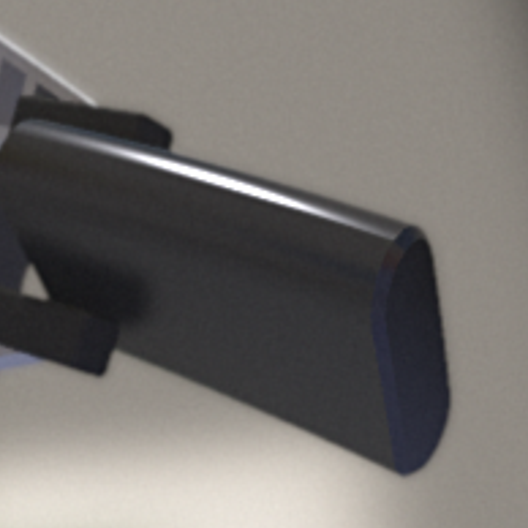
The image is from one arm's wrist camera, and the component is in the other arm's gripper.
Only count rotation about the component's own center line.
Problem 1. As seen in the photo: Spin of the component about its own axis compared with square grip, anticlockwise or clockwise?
clockwise
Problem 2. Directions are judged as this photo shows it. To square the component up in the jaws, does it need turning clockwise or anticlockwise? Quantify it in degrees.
anticlockwise, 32 degrees
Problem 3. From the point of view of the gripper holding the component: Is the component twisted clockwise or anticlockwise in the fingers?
anticlockwise
